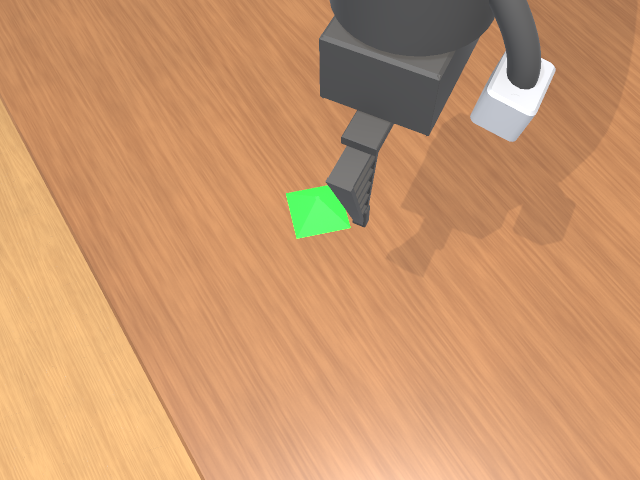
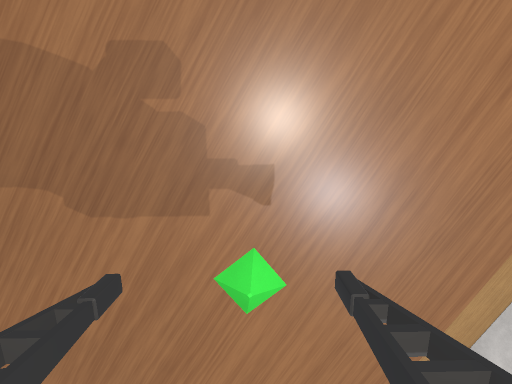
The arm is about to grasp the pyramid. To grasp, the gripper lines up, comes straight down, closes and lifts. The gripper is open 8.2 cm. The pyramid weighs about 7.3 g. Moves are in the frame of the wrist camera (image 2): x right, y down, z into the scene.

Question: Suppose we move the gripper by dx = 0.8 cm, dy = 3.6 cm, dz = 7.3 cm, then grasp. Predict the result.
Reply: It slips out of the fingers as they lift.

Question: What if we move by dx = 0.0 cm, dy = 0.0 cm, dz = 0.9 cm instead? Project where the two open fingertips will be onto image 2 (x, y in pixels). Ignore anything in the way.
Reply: [134, 274] and [327, 271]

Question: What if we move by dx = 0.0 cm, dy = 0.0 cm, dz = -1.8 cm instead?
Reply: [89, 305] and [354, 301]
